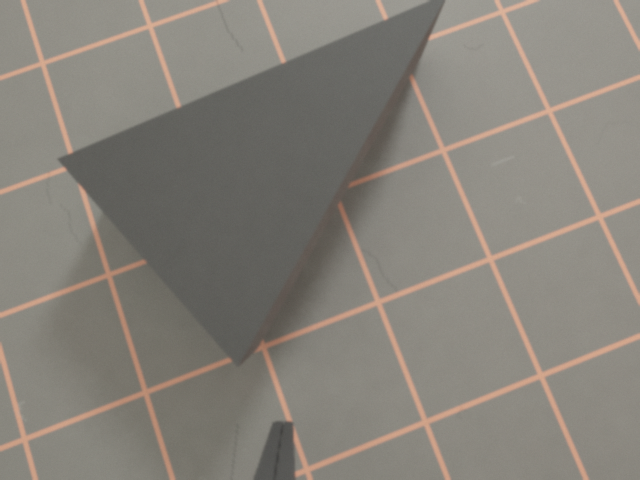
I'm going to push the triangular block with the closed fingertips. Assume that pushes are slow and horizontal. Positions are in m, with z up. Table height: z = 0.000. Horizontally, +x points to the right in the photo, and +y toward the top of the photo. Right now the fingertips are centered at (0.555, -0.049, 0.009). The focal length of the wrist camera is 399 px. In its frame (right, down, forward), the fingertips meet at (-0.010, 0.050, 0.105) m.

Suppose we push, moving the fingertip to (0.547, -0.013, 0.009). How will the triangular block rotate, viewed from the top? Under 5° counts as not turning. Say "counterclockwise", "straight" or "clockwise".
clockwise

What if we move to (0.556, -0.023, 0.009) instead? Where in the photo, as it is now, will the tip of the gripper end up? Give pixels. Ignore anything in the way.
(290, 328)

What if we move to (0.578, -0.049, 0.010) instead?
(373, 430)
